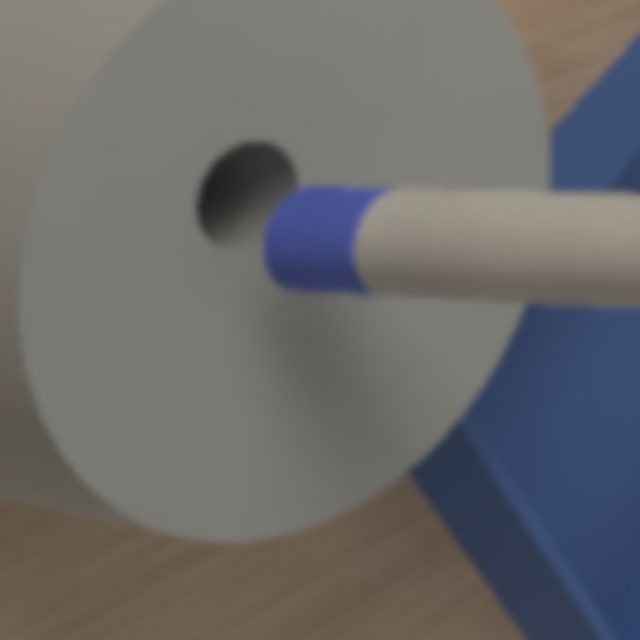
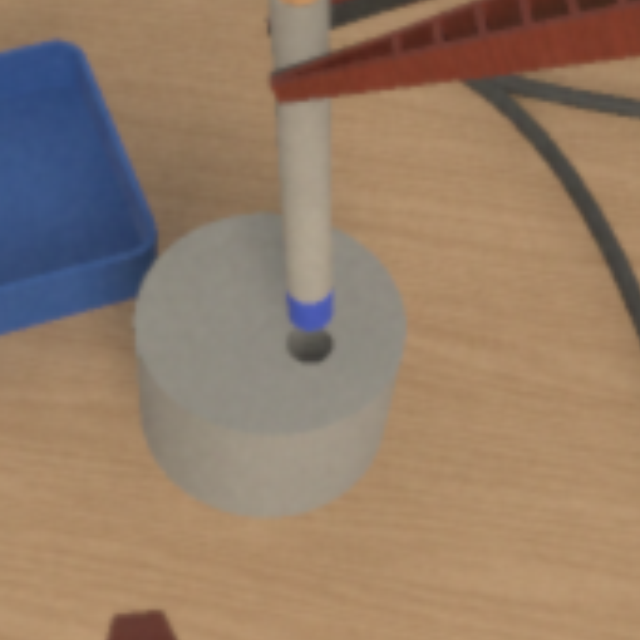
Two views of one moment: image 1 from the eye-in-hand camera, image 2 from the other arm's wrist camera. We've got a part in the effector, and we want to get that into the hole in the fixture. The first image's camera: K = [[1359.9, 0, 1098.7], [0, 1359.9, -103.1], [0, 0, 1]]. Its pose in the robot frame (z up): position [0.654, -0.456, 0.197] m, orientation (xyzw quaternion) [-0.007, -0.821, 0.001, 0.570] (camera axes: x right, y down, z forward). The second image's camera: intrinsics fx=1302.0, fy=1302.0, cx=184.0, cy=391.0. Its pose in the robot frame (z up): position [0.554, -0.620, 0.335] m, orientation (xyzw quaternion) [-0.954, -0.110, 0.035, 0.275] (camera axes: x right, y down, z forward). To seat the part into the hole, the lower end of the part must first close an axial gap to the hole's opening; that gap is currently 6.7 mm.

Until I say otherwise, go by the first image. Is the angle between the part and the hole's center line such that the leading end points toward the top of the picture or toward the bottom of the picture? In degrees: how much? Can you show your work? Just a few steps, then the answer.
Leading end at [299, 238]
30 mm back along its center line: [518, 246]
If it were straight, that would be at [501, 259]
The difference has a component of 14.9 px toward the top of the picture
At about 9.55 px/mm, that's 14.9 / 9.55 = 1.6 mm
Its rear end leans asin(1.6 / 30) = 3° that way, so its leading end points toward the bottom of the picture
Answer: down, 3°
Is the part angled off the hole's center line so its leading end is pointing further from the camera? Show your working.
If it were straight, the part would be seen about 41° from end-on
It's seen about 45° from end-on
Its rear end leans 45 - 41 = 4° further from the camera, so its leading end points nearer to the camera
Answer: no
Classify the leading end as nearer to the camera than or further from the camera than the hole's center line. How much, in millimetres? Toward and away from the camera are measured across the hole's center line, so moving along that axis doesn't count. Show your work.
The first image: leading end at [299, 238], hole at [249, 195]
The second image: leading end at [310, 314], hole at [309, 343]
Let g be the gap along the axis, d the offset away from the first image's camera, and s the offset downward in the first image
s ≈ 4.2 mm
In the first image it looks 6.1 mm out along the axis: 0.62 g + 0.78 d - 0.01 s = 6.1
In the second image it looks -0.8 mm across the axis (right is positive): -0.93 d + 0.38 s = -0.8
Solving: g = 6.7 mm, d = 2.6 mm
Answer: further, 2.6 mm
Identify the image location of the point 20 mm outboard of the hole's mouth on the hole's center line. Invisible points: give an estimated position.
[376, 207]
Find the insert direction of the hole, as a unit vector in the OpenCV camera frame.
[-0.94, 0.01, 0.35]
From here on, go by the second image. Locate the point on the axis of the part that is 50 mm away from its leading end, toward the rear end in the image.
[305, 190]
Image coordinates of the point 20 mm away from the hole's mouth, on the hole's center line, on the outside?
[315, 299]
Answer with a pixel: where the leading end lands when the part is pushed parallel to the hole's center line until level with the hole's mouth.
[308, 328]
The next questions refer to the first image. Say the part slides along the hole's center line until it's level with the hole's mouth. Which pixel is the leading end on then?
[258, 233]
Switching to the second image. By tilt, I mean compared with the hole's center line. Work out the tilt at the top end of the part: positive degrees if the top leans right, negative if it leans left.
-5°
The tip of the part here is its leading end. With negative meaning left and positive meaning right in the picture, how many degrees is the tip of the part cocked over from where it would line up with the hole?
5°
